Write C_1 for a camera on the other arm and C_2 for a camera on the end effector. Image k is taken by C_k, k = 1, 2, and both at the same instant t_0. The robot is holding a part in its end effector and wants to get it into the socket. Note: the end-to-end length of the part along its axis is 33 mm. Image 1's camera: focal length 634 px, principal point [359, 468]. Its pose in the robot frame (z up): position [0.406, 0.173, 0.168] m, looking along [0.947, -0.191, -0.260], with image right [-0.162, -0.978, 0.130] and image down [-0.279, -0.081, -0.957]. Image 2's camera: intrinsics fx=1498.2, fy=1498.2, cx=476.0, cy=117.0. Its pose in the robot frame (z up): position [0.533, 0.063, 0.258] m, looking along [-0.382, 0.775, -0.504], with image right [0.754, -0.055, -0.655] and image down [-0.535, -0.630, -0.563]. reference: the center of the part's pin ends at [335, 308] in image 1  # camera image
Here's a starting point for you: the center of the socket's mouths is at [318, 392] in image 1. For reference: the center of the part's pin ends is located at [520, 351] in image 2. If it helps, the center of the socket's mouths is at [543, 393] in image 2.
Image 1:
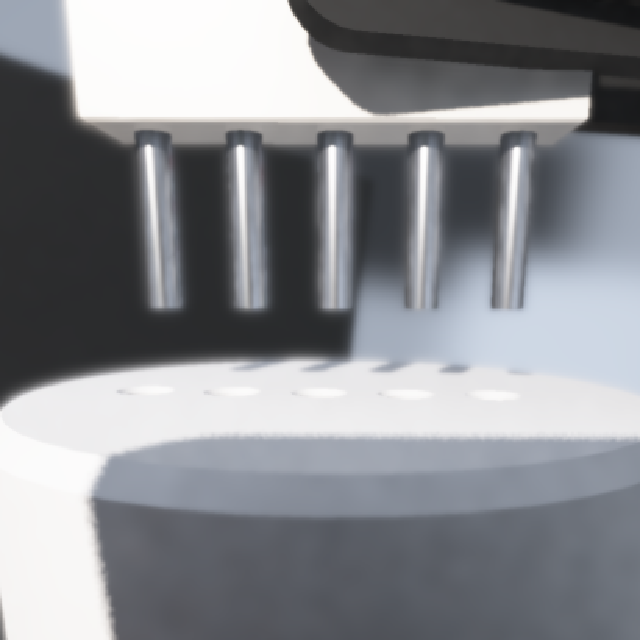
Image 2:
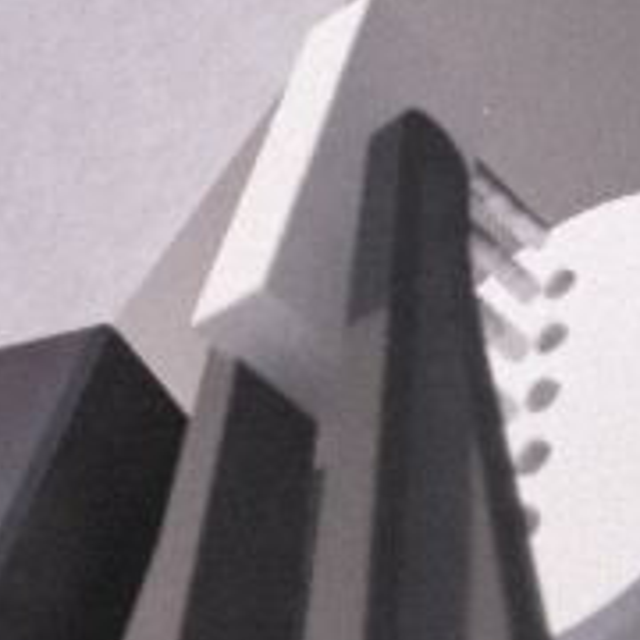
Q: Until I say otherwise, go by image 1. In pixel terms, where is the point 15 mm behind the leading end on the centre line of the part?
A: [335, 131]

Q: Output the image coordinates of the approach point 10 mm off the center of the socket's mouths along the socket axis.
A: [318, 279]

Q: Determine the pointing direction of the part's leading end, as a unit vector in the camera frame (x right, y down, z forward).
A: [-0.01, 0.96, 0.27]

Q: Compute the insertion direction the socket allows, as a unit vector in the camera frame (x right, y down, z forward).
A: [-0.01, 0.96, 0.27]

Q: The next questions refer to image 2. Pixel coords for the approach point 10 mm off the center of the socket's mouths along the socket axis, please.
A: [480, 337]

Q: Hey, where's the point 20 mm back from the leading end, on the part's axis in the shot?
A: [385, 229]

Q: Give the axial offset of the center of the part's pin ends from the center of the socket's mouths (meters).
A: 0.007

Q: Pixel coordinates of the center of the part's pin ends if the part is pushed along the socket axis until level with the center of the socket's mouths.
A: [566, 393]

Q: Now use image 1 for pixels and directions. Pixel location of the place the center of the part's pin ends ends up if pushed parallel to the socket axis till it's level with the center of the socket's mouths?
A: [335, 387]

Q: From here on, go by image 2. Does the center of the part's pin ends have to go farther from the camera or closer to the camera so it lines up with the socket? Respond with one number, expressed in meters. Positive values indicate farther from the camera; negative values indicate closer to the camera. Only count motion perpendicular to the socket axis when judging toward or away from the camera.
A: 0.003

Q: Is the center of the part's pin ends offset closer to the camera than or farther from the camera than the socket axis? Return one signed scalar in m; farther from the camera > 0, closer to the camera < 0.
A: -0.003

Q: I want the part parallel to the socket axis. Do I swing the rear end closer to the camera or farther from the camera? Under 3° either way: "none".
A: none

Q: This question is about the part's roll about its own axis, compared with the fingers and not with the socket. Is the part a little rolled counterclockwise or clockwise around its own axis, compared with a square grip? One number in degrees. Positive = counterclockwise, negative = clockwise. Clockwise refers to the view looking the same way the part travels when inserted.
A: -12
